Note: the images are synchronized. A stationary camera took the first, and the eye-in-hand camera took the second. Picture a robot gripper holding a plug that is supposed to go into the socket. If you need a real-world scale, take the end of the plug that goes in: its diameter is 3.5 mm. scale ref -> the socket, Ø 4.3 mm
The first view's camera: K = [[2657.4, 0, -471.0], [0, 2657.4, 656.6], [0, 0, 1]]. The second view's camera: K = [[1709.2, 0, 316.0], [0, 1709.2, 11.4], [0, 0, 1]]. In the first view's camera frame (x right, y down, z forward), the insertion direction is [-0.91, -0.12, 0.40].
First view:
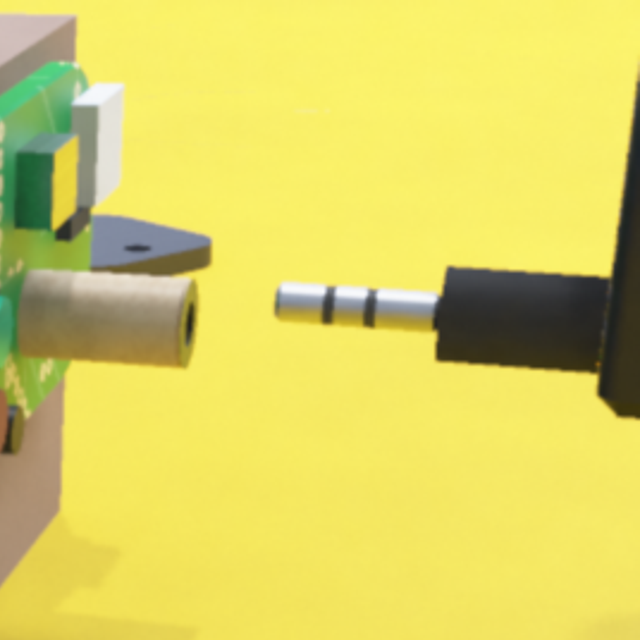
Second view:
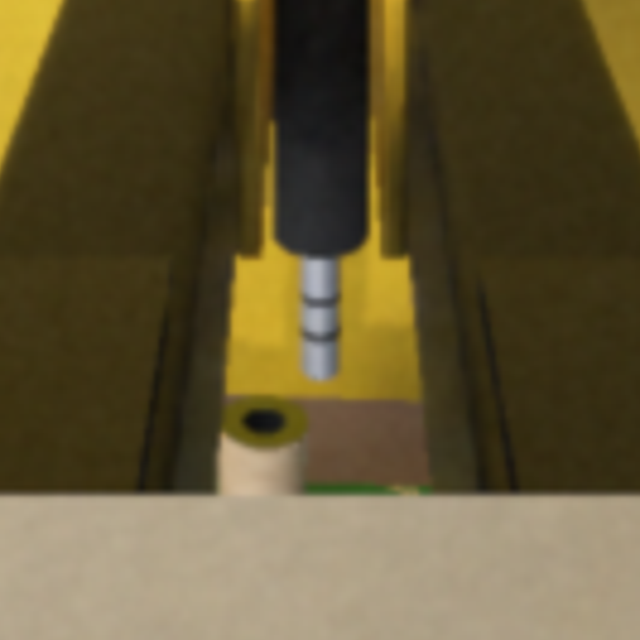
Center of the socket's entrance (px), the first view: (189, 324)
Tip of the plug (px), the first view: (275, 301)
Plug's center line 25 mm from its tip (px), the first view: (575, 323)
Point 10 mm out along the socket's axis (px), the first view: (300, 331)
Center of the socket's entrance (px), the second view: (264, 421)
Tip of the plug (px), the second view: (320, 372)
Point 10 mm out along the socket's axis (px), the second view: (267, 330)
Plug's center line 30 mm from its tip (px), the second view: (321, 64)
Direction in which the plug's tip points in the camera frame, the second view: [0.00, 0.93, 0.37]
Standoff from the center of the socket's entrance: 8.4 mm
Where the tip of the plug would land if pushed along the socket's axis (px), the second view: (317, 450)
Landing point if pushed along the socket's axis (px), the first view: (180, 295)
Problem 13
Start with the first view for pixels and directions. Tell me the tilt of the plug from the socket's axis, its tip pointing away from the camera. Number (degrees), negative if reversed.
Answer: -2
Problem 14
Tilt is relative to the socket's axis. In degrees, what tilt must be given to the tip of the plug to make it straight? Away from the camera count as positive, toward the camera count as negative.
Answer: +2°
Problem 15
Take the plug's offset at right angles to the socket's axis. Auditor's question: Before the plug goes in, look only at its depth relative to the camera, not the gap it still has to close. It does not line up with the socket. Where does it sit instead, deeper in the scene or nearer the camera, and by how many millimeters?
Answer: Nearer the camera, 5.9 mm
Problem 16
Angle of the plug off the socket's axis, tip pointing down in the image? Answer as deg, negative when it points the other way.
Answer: 0
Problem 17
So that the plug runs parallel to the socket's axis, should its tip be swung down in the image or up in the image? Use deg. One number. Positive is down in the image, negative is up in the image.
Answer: 0
